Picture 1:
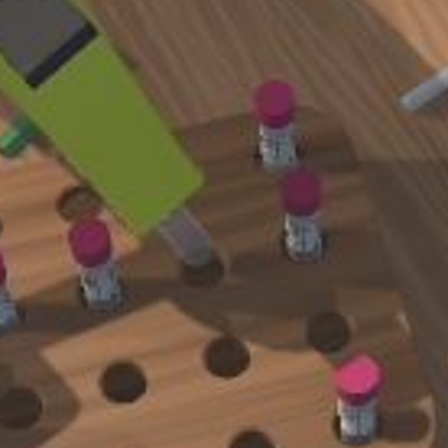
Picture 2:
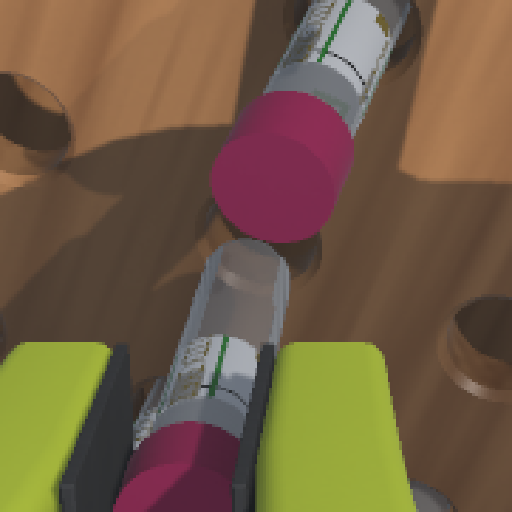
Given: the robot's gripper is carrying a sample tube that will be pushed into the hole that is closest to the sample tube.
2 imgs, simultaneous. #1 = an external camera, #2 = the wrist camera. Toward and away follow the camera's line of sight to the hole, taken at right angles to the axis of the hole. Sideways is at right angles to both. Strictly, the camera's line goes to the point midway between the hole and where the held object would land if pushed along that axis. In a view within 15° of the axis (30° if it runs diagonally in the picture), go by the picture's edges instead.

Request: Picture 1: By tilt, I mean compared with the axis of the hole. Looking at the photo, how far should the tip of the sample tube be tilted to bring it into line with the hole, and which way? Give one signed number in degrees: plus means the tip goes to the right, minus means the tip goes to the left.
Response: -17°

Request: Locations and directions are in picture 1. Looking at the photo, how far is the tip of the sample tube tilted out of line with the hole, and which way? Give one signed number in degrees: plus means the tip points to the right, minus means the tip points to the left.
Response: 17°

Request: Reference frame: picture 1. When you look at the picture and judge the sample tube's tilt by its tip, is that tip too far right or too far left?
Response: The tip is too far right.

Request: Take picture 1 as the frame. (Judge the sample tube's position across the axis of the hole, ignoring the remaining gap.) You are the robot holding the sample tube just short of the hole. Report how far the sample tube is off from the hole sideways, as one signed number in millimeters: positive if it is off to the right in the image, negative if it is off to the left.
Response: -1 mm
